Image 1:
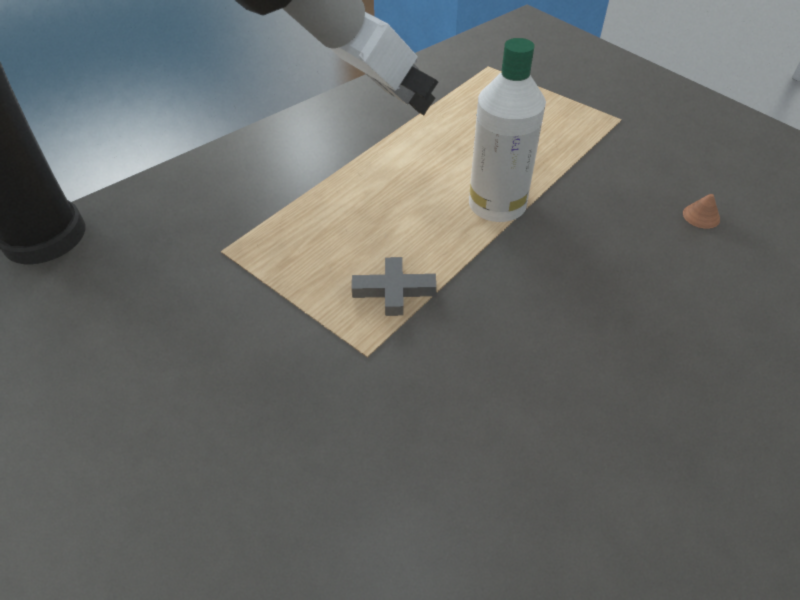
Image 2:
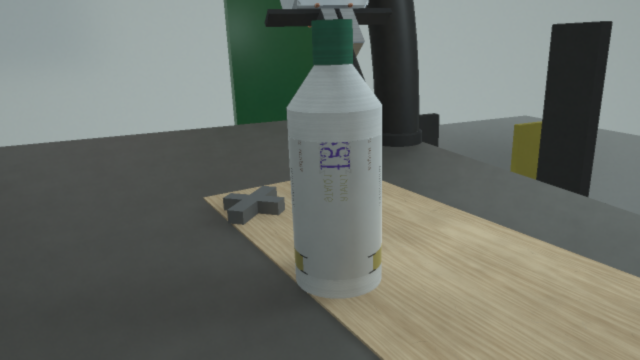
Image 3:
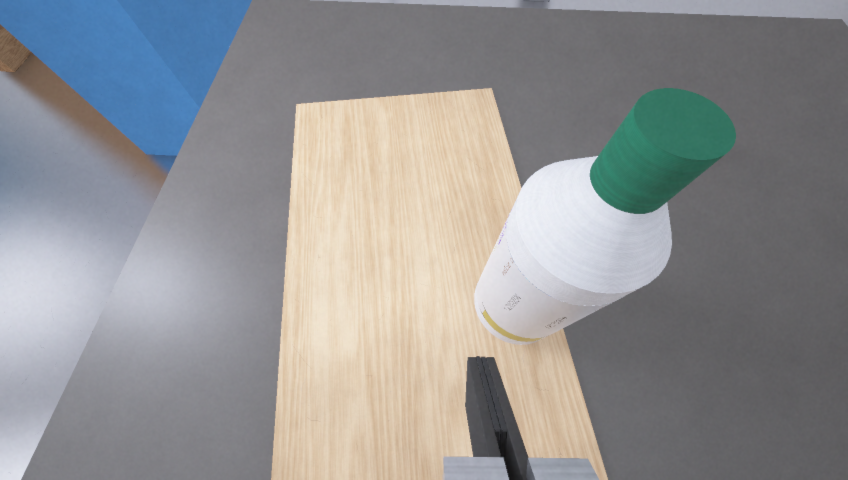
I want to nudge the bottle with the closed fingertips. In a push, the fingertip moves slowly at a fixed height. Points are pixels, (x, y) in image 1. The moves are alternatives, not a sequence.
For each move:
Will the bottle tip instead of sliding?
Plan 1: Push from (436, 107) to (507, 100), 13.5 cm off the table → Yes.
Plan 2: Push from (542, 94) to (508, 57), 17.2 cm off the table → Yes.
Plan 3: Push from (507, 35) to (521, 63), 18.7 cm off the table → Yes.
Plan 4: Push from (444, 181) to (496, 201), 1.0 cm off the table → No.
